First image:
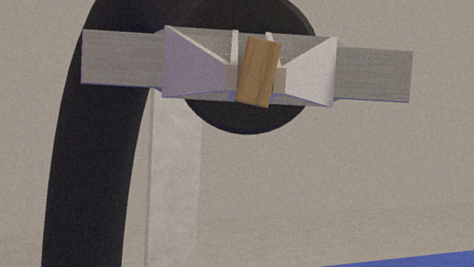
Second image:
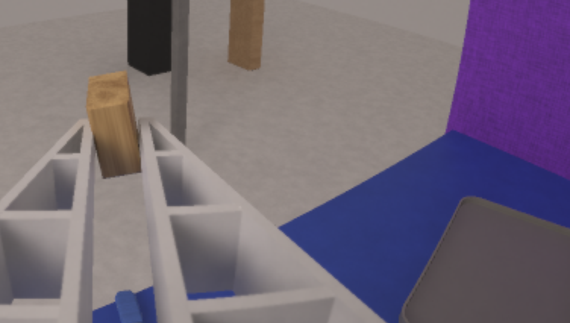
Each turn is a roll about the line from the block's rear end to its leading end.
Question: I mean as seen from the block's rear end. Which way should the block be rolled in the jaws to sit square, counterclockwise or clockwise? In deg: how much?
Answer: 9.1 deg clockwise

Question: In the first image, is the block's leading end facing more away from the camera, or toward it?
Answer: toward

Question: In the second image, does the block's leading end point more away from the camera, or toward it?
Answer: away
